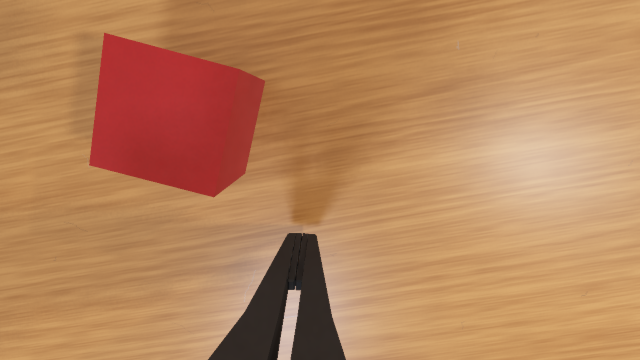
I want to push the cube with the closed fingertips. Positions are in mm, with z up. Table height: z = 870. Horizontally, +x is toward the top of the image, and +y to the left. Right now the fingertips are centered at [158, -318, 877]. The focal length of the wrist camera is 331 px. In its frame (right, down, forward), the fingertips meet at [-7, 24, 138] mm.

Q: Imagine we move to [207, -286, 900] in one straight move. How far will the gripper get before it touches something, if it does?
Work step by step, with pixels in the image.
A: Path of the gripper's tip: [302, 237] to [195, 117]
Height above the table: 7 mm to 30 mm
After 32 mm, a finger hits the cube at [215, 195].
Answer: About 32 mm
